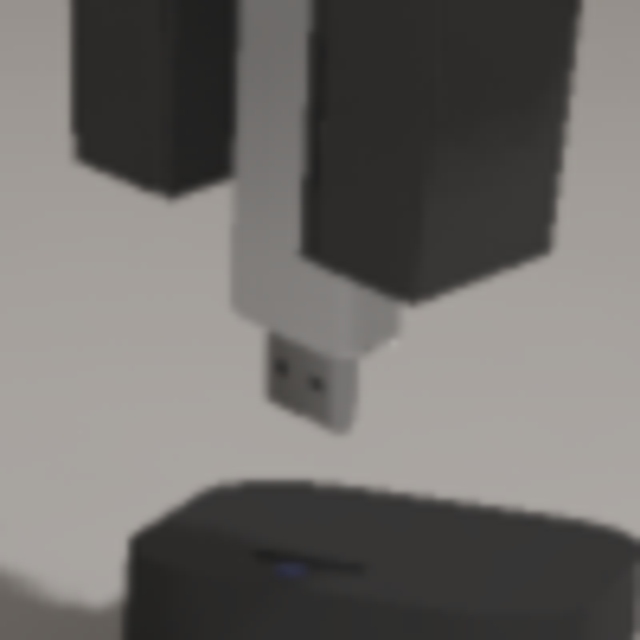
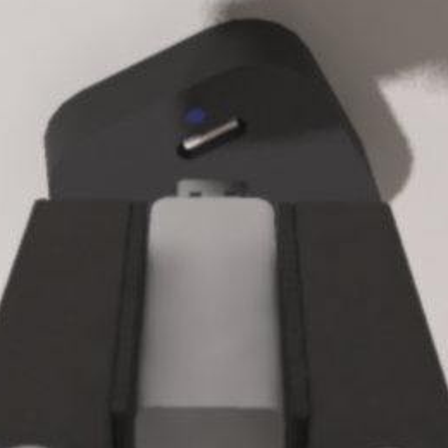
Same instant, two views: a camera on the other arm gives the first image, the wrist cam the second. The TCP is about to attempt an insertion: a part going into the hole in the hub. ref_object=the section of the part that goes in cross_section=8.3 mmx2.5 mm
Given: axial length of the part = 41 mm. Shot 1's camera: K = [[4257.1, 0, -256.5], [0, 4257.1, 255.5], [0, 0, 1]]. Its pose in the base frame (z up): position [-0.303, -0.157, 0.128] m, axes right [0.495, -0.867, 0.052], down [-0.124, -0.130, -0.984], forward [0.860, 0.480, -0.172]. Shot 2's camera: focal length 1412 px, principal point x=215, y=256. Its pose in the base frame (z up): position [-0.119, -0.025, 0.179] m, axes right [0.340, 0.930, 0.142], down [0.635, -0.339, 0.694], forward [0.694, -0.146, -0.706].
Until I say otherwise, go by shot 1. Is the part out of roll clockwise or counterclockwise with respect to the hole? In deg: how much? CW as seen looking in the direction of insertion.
clockwise, 28°

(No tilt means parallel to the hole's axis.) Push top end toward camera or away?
away

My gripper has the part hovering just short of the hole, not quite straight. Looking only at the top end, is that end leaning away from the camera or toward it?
Toward the camera.

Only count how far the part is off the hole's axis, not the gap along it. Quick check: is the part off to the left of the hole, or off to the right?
It's off to the left.

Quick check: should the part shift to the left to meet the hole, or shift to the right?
It should shift to the right.

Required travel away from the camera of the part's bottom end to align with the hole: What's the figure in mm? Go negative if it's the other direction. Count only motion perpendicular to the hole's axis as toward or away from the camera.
3.3

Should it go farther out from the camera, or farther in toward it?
Farther out from the camera, 3.3 mm.
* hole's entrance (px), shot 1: x=308, y=562
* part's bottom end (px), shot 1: x=309, y=412
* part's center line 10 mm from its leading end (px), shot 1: x=315, y=286
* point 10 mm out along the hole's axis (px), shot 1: x=318, y=429
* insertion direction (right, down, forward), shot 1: [-0.05, 0.98, 0.17]
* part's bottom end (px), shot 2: x=212, y=189
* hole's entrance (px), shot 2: x=212, y=139
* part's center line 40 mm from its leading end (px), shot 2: x=209, y=427
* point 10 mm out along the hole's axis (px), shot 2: x=224, y=196
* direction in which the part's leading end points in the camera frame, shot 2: [0.00, -0.54, 0.84]
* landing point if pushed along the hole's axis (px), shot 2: x=197, y=120
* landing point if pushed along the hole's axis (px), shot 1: x=297, y=571

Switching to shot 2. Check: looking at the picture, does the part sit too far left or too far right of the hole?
Too far left

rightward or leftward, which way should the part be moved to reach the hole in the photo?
rightward
